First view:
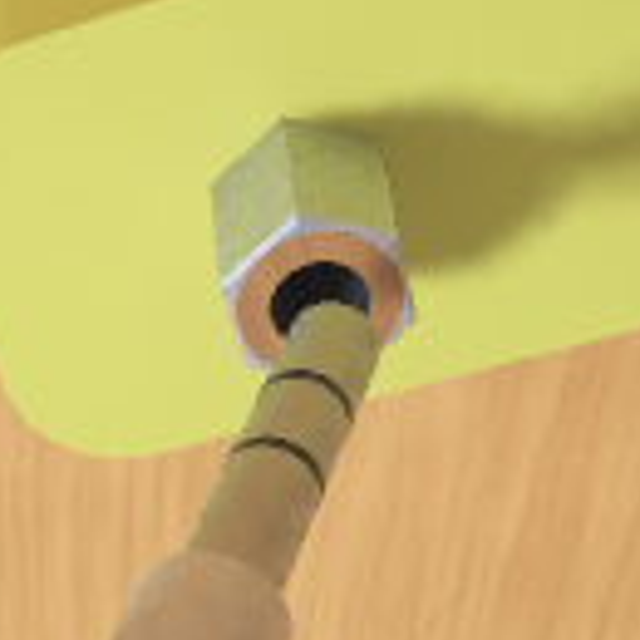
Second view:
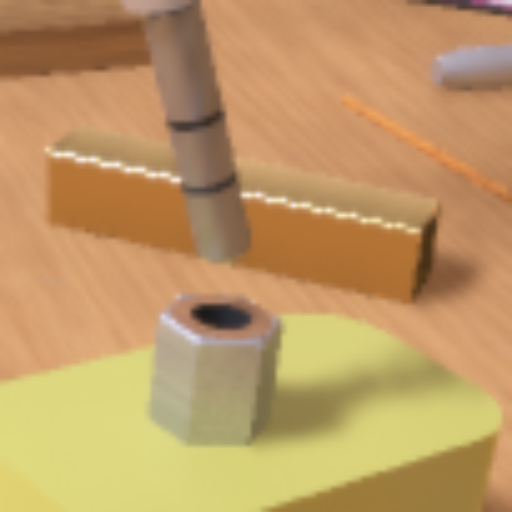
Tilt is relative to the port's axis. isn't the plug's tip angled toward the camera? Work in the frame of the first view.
no
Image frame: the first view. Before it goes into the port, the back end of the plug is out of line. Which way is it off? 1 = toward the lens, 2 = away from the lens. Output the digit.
1
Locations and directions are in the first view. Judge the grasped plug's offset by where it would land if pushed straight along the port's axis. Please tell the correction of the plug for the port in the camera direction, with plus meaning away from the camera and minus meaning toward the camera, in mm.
+1.8 mm
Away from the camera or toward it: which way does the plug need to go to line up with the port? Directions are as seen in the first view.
away
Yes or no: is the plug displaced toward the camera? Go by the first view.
Yes
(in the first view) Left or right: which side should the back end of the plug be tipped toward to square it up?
Right
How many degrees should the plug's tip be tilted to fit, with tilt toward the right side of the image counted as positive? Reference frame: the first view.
-18°
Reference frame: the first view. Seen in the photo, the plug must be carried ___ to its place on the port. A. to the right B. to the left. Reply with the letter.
B
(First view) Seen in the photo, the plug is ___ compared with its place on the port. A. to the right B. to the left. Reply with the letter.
A
